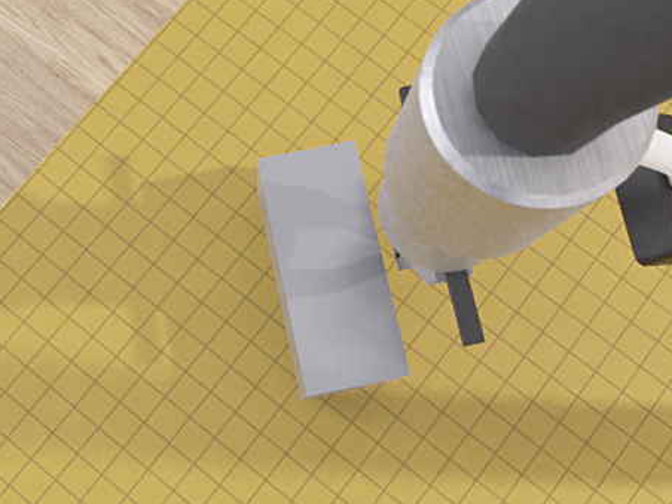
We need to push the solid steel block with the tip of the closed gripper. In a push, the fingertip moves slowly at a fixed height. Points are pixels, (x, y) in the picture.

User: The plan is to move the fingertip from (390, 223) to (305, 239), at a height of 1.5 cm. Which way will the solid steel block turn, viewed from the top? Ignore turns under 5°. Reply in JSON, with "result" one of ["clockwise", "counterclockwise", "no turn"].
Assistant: {"result": "counterclockwise"}
